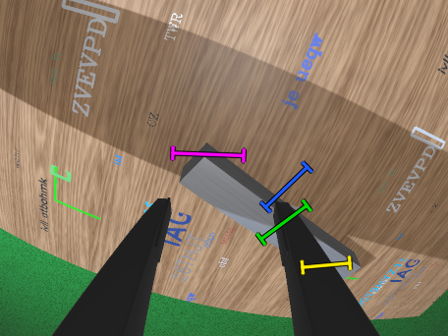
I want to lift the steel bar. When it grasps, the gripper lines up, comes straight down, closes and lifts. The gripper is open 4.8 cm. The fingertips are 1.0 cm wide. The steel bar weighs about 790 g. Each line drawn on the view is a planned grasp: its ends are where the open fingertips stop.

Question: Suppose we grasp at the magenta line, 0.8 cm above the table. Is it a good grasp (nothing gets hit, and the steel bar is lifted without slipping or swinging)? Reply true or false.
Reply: false
